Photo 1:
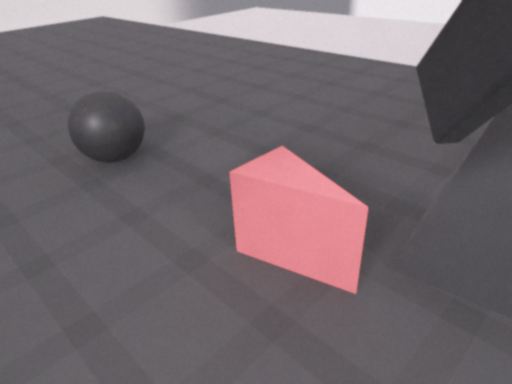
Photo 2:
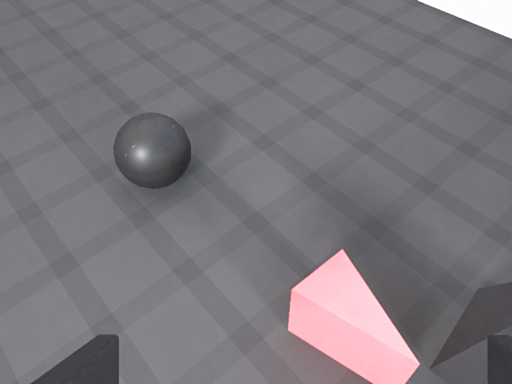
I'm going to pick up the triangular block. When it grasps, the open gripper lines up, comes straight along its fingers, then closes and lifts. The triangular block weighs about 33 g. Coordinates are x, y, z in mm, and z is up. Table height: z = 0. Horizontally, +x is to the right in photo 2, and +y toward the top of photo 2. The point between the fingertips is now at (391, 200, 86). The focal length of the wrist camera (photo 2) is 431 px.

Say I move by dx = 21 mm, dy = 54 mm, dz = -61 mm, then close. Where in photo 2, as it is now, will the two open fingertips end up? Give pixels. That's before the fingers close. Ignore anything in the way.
(220, 297) and (441, 296)

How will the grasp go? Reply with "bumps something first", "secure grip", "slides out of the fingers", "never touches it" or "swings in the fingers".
secure grip
